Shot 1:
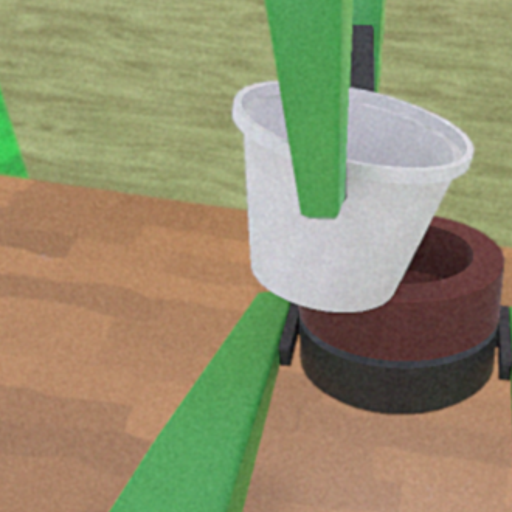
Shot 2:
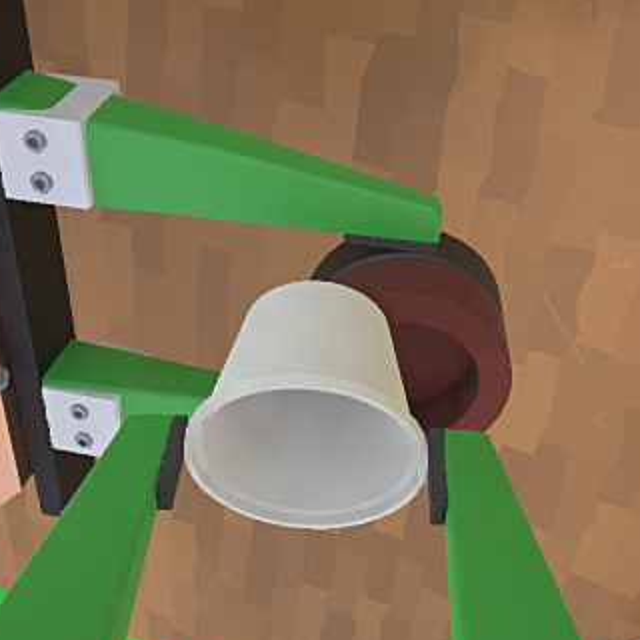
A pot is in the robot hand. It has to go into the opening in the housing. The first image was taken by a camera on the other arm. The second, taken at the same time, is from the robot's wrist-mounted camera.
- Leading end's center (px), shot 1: (324, 272)
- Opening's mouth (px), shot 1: (401, 250)
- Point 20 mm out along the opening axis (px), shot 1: (406, 147)
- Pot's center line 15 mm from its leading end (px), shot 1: (341, 190)
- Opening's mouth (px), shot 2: (403, 383)
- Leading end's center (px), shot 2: (316, 332)
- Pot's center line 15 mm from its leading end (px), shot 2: (310, 401)
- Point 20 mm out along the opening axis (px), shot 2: (405, 461)
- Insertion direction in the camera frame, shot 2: [0.05, -0.60, 0.80]
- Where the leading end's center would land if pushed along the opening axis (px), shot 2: (317, 324)
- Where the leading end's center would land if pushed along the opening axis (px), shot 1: (324, 284)
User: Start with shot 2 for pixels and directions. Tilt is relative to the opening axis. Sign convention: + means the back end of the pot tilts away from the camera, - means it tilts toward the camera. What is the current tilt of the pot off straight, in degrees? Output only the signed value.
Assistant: +11
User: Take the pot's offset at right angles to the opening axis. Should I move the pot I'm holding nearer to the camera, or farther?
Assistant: I should move it farther.
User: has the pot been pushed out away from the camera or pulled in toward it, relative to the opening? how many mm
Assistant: pulled in toward the camera, 12.5 mm
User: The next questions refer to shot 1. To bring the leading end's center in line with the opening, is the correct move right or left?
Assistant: Right
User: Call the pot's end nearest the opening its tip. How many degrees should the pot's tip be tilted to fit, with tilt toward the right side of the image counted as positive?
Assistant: 11°
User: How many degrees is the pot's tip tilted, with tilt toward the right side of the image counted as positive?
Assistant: -11°
